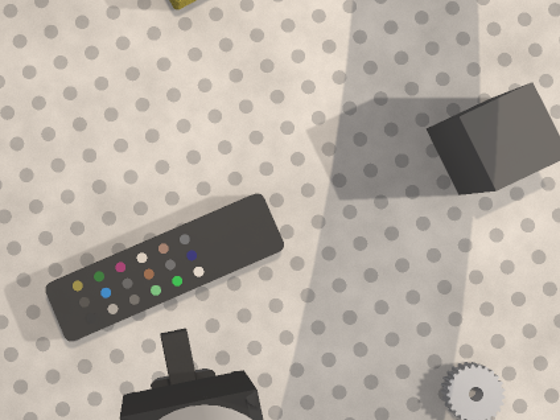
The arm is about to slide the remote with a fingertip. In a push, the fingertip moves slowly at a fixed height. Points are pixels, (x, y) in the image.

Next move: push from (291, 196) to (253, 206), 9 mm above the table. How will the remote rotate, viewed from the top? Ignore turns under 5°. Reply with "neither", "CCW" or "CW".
neither
